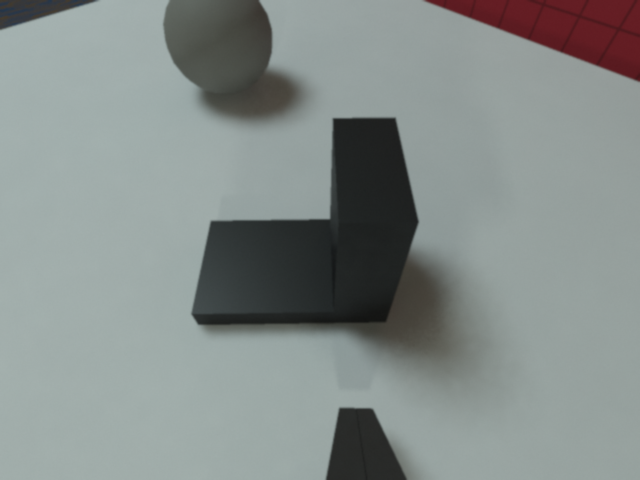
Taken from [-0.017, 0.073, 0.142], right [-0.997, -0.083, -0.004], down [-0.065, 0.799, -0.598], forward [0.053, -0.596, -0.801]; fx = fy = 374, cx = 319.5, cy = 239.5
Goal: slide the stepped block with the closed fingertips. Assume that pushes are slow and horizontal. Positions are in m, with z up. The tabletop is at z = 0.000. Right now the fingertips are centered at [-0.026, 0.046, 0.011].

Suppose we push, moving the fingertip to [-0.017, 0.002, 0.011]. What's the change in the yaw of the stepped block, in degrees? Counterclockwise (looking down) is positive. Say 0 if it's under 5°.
0
